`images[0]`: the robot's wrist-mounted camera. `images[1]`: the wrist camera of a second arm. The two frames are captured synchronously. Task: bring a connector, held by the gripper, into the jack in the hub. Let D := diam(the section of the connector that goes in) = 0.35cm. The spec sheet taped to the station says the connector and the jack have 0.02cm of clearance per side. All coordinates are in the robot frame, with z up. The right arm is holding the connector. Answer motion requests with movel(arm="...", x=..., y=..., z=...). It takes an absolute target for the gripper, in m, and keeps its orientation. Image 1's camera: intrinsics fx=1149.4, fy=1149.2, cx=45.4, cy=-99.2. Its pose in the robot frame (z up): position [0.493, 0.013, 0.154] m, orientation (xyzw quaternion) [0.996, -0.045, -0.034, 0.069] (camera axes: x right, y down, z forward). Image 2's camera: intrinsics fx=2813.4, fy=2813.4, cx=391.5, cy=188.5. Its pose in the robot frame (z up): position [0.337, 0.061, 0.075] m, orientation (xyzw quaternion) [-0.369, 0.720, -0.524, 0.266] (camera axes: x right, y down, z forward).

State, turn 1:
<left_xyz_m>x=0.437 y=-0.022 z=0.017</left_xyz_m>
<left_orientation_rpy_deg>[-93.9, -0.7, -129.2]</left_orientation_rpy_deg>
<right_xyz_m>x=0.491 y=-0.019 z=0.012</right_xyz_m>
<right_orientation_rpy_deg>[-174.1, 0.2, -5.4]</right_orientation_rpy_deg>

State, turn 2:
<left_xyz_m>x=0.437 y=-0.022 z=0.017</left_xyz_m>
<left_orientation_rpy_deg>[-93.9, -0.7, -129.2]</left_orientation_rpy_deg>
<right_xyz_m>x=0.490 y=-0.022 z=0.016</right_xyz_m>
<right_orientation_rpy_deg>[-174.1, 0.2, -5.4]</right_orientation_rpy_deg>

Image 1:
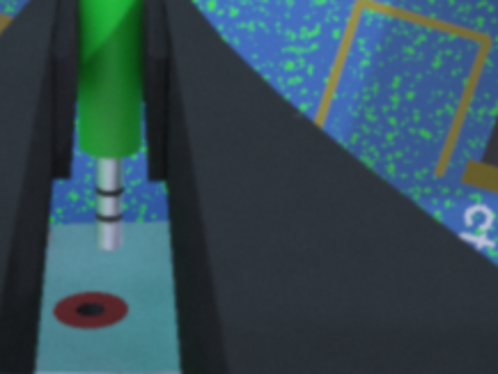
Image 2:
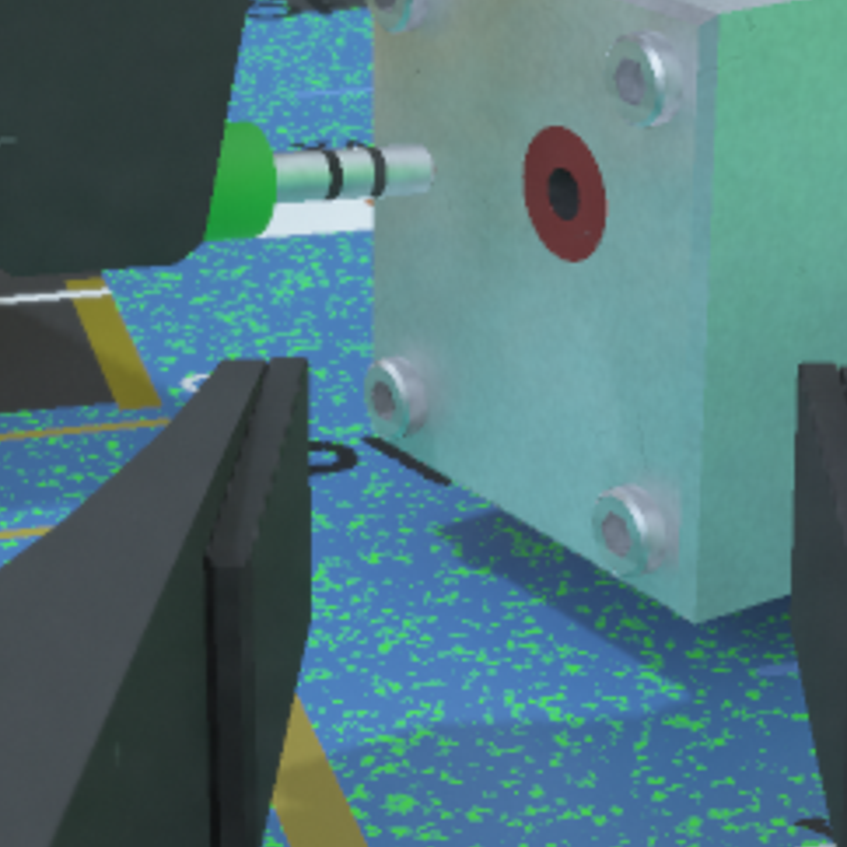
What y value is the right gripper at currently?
-0.022 m
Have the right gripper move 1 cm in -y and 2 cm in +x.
movel(arm="right", x=0.510, y=-0.032, z=0.016)
